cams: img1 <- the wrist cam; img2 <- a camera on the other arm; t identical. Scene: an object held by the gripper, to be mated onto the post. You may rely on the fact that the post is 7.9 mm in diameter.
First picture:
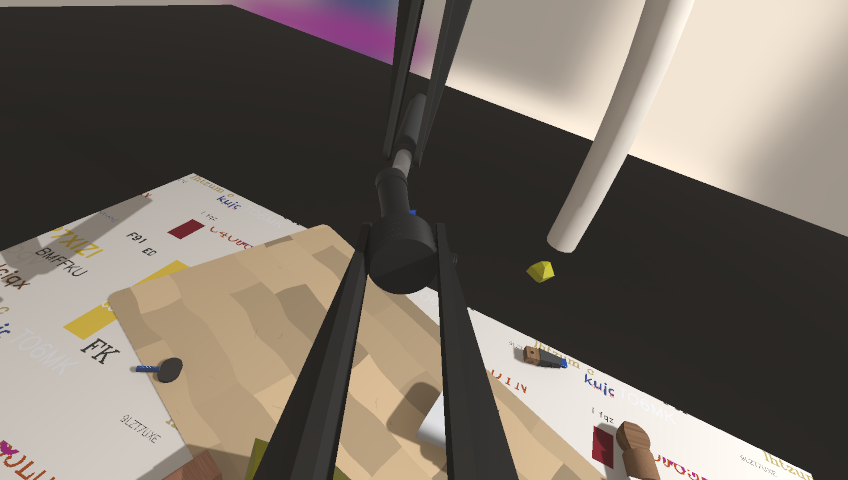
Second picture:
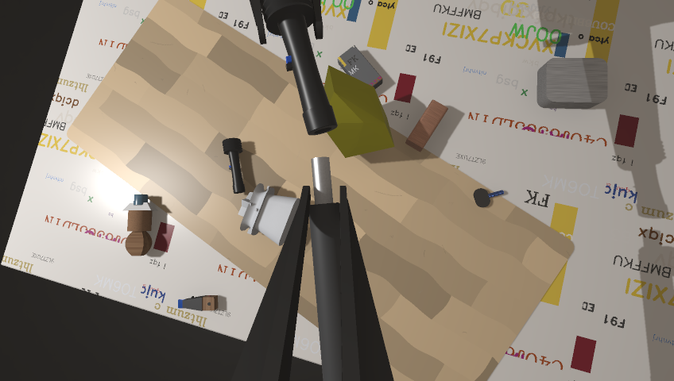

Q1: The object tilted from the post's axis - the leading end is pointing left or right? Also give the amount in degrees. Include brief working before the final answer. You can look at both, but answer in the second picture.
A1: Leading end at [322, 130]
50 mm back along its center line: [290, 19]
If it were straight, that would be at [313, 18]
The difference has a component of 22.2 px left
At about 2.3 px/mm, that's 22.2 / 2.3 = 9.7 mm
Its tail end leans asin(9.7 / 50) = 11° that way, so its leading end points right
Final answer: 11° right
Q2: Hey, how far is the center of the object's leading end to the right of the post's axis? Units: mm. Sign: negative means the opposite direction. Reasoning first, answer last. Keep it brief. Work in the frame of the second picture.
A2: Leading end at [322, 130], post at [320, 158]
Gap along the axis ≈ 11.8 mm
Pushed straight on, it lands at [325, 157]
Its miss has a component of 5.2 px right
Scale that way ≈ 2.33 px/mm
Offset = 5.2 / 2.33 = 2.2 mm
Final answer: 2.2
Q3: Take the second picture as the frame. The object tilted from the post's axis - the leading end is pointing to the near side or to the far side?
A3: Far side
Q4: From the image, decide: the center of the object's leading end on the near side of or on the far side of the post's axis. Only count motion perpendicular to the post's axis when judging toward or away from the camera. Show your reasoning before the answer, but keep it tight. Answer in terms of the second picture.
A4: The second picture: leading end at [322, 130], post at [320, 158]
The first picture: leading end at [391, 181], post at [399, 172]
Let g be the gap along the axis, d the offset away from the second picture's camera, and s the offset to the right in the second picture
s ≈ 2.3 mm
In the second picture it looks 11.8 mm out along the axis: 0.99 g - 0.15 d = 11.8
In the first picture it looks 4.6 mm out along the axis: 0.42 g + 0.89 d + 0.17 s = 4.6
Solving: g = 11.8 mm, d = -0.8 mm
Final answer: Near side
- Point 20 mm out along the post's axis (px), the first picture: [393, 192]
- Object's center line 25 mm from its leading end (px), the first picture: [395, 208]
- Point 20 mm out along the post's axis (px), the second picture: [316, 113]
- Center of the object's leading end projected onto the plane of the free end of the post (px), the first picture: [394, 170]
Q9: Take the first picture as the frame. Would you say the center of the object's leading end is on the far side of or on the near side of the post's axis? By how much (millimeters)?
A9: 0.4 mm to the near side
